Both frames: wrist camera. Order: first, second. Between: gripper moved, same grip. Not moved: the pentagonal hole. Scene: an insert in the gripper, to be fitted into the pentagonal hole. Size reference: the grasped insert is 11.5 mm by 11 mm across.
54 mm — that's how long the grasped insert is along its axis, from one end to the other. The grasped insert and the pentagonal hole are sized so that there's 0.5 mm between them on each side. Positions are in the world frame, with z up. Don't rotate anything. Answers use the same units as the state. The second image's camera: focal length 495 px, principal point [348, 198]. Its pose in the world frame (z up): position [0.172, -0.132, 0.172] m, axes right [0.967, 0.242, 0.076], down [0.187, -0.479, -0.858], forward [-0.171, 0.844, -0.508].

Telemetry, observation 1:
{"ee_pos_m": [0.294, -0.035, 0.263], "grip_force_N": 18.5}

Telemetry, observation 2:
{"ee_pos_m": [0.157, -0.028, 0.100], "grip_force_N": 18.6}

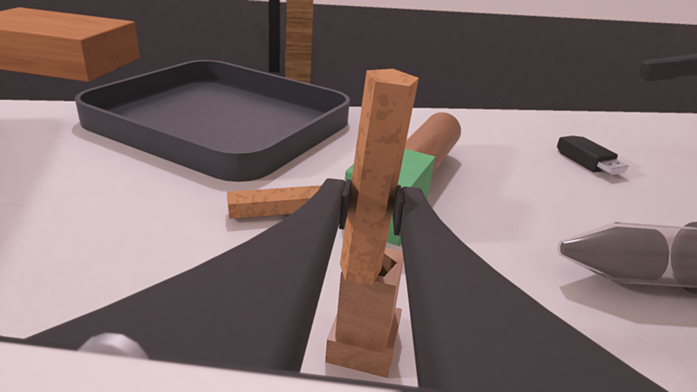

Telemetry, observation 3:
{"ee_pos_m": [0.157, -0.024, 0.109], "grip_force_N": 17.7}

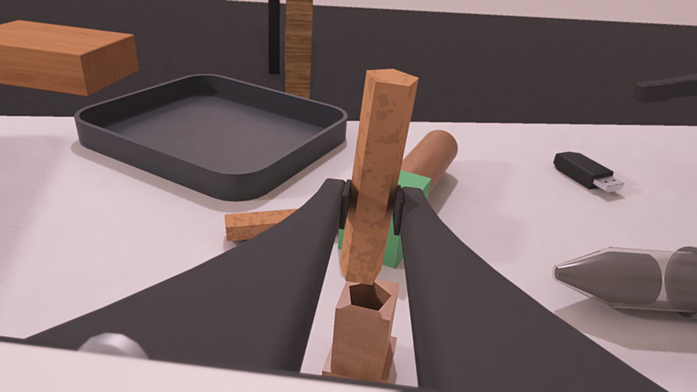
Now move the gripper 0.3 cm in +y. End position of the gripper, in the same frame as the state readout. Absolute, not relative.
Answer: [0.157, -0.021, 0.109]
